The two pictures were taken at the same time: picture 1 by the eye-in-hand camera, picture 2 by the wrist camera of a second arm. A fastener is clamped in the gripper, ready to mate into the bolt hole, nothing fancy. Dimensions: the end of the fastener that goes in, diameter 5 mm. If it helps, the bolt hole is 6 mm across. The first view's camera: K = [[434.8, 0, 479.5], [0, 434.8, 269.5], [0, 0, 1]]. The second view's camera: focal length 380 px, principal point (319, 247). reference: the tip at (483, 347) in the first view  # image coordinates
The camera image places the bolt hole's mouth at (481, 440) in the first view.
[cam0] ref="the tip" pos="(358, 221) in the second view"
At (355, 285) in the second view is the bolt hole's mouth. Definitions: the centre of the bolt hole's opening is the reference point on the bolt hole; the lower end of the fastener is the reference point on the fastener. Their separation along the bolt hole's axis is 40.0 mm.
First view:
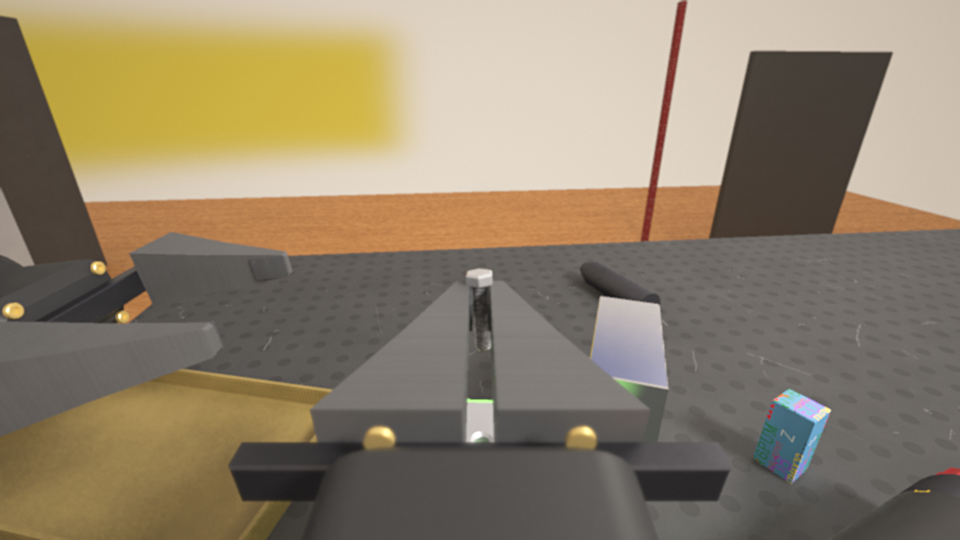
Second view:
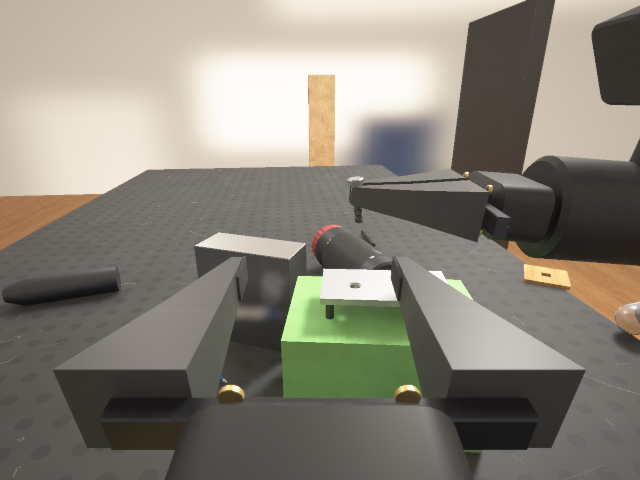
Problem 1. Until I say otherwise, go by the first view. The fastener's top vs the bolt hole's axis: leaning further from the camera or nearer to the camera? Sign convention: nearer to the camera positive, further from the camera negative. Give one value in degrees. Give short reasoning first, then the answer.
If it were straight, the fastener would be seen about 57° from end-on
It's seen about 63° from end-on
Its top leans 63 - 57 = 6° further from the camera, so its tip points nearer to the camera
=> -6
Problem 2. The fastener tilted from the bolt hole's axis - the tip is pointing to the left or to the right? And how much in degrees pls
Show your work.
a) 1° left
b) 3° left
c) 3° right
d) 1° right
Tip at (483, 347)
20 mm back along its center line: (479, 288)
If it were straight, that would be at (483, 291)
The difference has a component of 3.4 px to the left
At about 3.27 px/mm, that's 3.4 / 3.27 = 1.0 mm
Its top leans asin(1.0 / 20) = 3° that way, so its tip points to the right
=> c
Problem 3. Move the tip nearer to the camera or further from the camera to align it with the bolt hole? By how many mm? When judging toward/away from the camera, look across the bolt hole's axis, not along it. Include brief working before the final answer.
The first view: tip at (483, 347), bolt hole at (481, 440)
The second view: tip at (358, 221), bolt hole at (355, 285)
Let g be the gap along the axis, d the offset away from the first view's camera, and s the offset to the right in the first view
s ≈ 0.3 mm
In the first view it looks 27.8 mm out along the axis: 0.71 g + 0.7 d = 27.8
In the second view it looks 0.8 mm across the axis (right is positive): -1.0 d - 0.07 s = 0.8
Solving: g = 40.0 mm, d = -0.8 mm
=> further, 0.8 mm
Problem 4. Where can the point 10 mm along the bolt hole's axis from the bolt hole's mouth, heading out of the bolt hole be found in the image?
(481, 418)
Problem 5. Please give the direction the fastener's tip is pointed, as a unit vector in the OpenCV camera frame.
[0.05, 0.95, 0.30]
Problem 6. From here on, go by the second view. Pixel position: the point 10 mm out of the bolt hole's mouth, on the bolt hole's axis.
(355, 270)
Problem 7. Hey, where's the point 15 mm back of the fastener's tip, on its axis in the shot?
(356, 196)
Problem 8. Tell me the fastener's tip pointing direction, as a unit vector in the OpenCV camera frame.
[0.11, 0.90, 0.41]
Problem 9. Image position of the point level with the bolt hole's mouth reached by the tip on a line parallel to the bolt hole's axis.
(356, 285)
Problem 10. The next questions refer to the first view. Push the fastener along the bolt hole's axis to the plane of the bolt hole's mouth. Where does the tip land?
(482, 442)
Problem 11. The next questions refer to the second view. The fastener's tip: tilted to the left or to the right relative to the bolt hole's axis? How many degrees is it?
right, 6°
